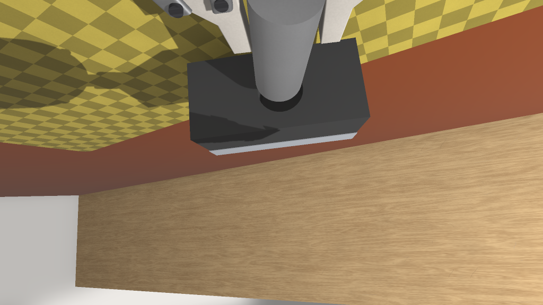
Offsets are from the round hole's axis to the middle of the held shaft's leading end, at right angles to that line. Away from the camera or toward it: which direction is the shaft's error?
Away from the camera.

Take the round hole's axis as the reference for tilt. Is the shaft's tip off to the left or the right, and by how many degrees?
The left, 7°

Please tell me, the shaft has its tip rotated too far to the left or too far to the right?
Too far to the left.

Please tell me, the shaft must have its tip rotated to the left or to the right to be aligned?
To the right.
